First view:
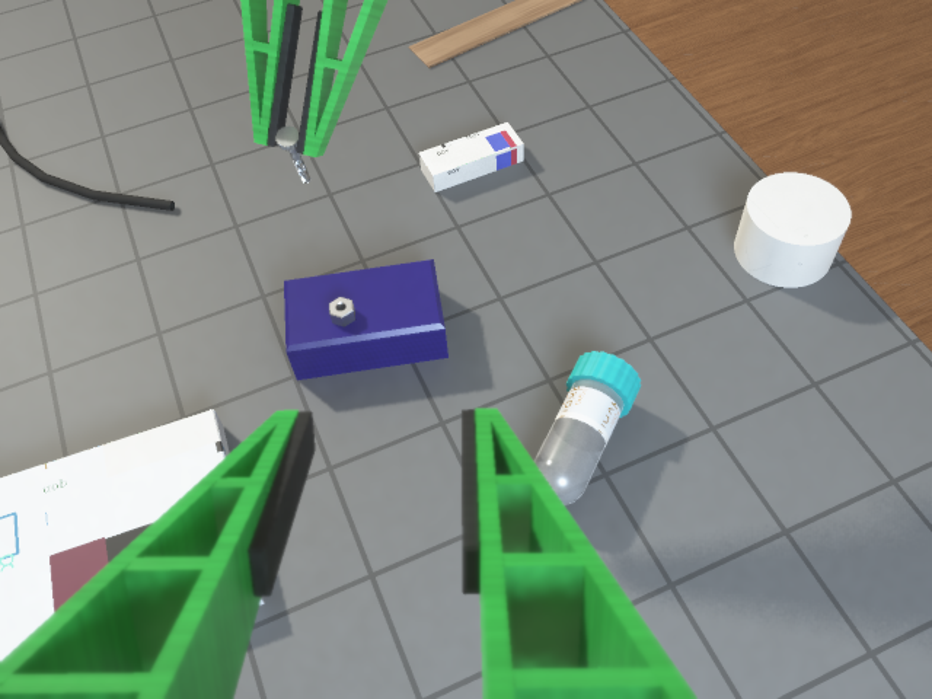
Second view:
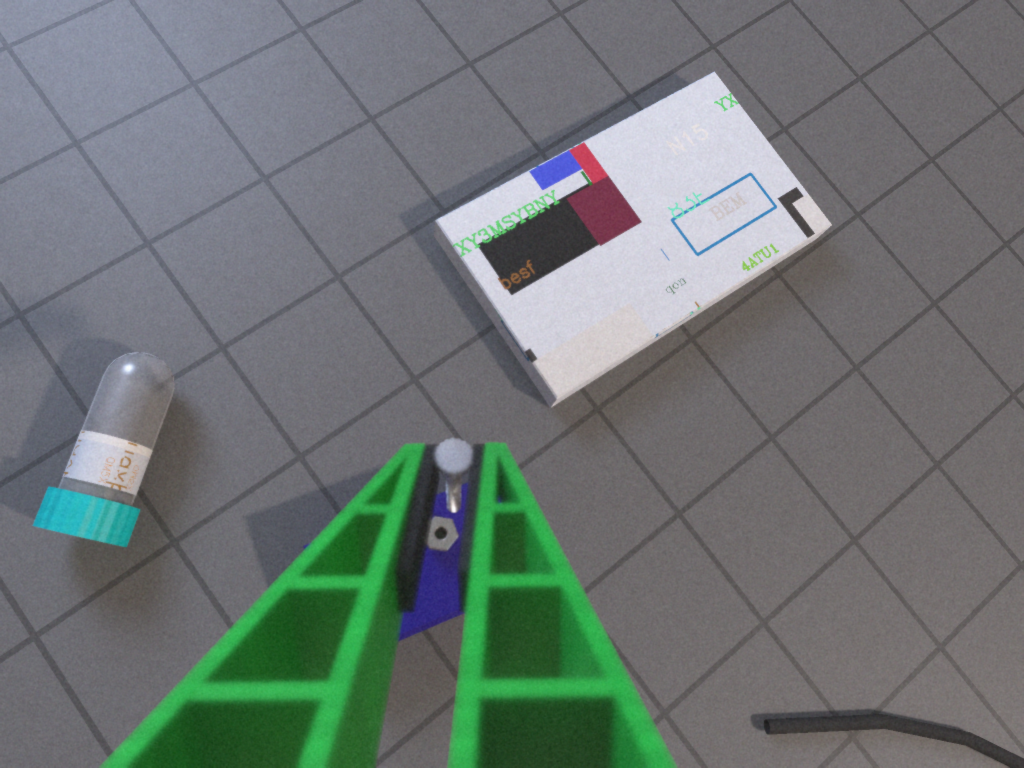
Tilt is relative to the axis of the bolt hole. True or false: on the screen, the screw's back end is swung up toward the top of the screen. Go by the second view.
True
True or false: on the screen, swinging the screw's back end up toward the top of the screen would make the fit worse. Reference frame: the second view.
True
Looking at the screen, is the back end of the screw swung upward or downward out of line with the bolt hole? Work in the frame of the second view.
upward
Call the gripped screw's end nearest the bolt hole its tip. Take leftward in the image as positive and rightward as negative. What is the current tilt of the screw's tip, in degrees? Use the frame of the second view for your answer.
-4°
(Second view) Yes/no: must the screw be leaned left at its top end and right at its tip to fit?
no
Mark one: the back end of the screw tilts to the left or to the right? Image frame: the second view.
left
